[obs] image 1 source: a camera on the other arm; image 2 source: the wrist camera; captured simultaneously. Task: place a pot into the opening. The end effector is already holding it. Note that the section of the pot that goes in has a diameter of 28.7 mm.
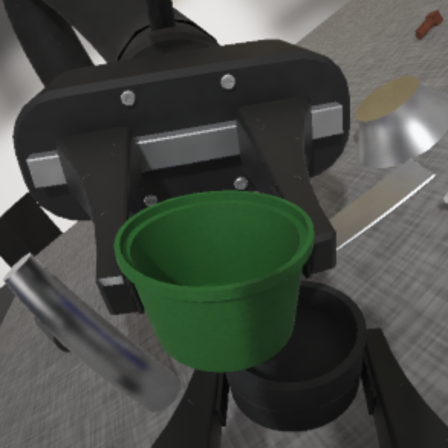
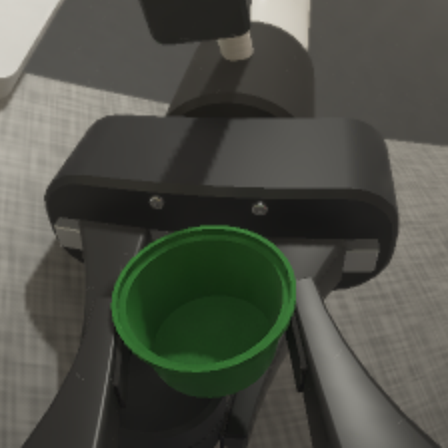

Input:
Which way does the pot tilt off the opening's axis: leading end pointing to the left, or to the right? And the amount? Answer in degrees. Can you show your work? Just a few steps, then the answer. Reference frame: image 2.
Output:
Leading end at (213, 343)
20 mm back along its center line: (204, 299)
If it were straight, that would be at (210, 291)
The difference has a component of 7.5 px to the left
At about 5.02 px/mm, that's 7.5 / 5.02 = 1.5 mm
Its back end leans asin(1.5 / 20) = 4° that way, so its leading end points to the right
Final answer: 4 degrees right

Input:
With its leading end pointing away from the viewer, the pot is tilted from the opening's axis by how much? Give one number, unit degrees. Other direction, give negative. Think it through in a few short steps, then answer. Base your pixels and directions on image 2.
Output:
Leading end at (213, 343)
20 mm back along its center line: (204, 299)
If it were straight, that would be at (210, 291)
The difference has a component of 6.7 px toward the viewer
At about 3.63 px/mm, that's 6.7 / 3.63 = 1.8 mm
Its back end leans asin(1.8 / 20) = 5° that way, so its leading end points away from the viewer
Final answer: 5

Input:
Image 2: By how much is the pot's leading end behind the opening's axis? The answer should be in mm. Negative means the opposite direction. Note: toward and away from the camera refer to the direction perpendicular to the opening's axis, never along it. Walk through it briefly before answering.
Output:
Image 2: leading end at (213, 343), opening at (152, 378)
Image 1: leading end at (224, 321), opening at (291, 329)
Let g be the gap along the axis, d the offset away from image 2's camera, and s the offset to the right in image 2
s ≈ 15.0 mm
In image 2 it looks 5.2 mm out along the axis: 0.51 g + 0.85 d - 0.09 s = 5.2
In image 1 it looks 2.4 mm out along the axis: 0.63 g - 0.73 d - 0.27 s = 2.4
Solving: g = 11.3 mm, d = 0.9 mm
Final answer: 0.9
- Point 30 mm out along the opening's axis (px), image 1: (284, 231)
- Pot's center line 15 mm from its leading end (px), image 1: (217, 265)
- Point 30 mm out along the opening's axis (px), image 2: (137, 308)
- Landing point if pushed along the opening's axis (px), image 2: (214, 367)
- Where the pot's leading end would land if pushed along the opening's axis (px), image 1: (232, 352)

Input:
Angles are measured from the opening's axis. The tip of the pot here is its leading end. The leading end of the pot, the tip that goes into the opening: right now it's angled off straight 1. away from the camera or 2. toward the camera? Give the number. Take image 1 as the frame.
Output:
2

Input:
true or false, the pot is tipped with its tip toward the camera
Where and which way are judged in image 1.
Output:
true
